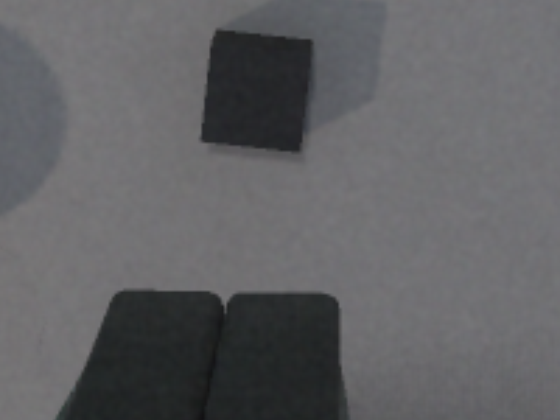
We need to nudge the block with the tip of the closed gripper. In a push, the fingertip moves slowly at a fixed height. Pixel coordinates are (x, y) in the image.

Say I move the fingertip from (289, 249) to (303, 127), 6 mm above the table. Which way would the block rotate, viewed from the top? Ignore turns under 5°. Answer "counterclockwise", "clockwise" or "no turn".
counterclockwise
